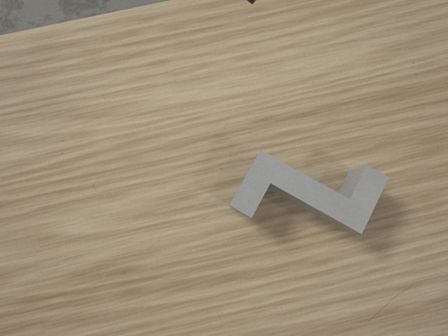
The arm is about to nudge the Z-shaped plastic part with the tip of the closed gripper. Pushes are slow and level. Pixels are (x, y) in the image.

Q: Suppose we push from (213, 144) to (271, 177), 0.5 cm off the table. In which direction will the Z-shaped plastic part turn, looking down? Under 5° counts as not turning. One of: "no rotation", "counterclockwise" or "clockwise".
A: no rotation

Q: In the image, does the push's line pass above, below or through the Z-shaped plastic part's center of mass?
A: Through it

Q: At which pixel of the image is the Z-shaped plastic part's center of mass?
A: (304, 192)

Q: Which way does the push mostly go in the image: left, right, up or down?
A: right
